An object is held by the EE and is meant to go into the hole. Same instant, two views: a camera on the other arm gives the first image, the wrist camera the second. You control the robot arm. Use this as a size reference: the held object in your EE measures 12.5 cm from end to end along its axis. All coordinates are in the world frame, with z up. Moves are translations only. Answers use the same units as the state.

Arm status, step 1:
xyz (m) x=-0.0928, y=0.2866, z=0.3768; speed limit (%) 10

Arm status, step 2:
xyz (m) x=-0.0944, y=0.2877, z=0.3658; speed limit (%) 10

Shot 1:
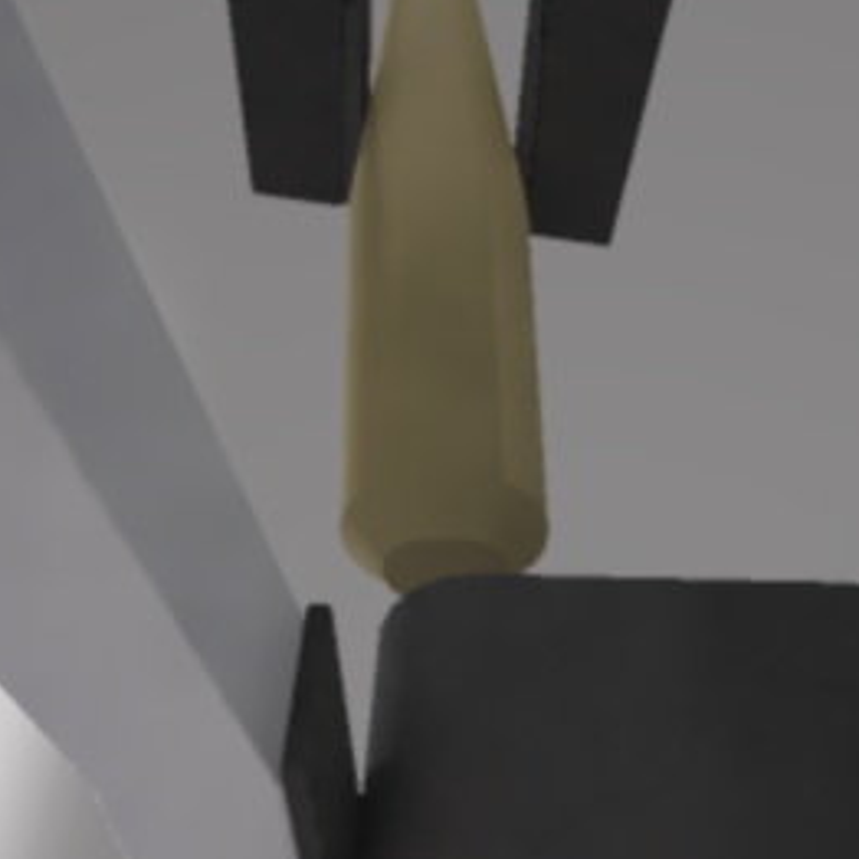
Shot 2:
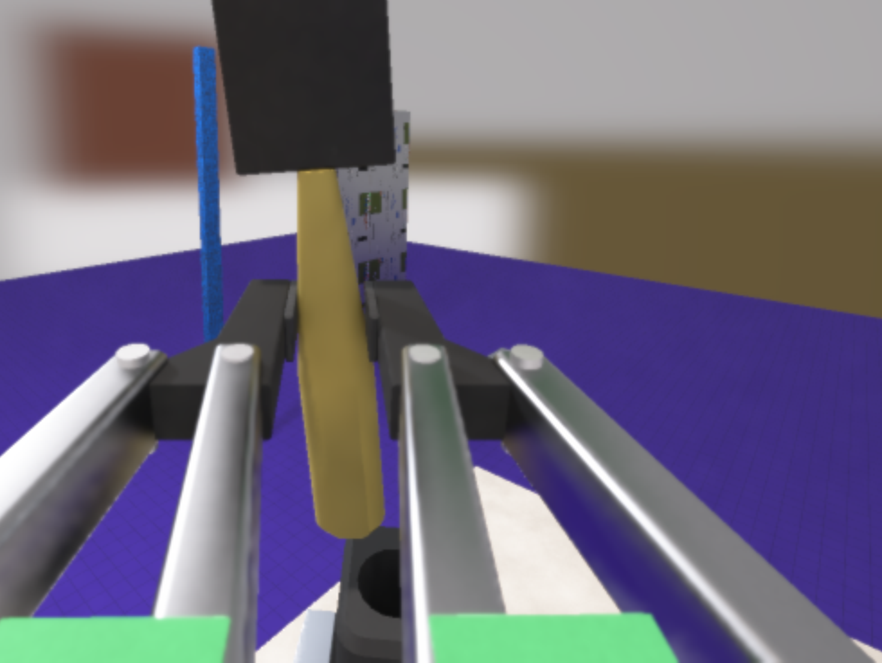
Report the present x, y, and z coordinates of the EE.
x=-0.0944, y=0.2877, z=0.3658

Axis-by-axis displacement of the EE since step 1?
x=-0.0016, y=0.0011, z=-0.0110
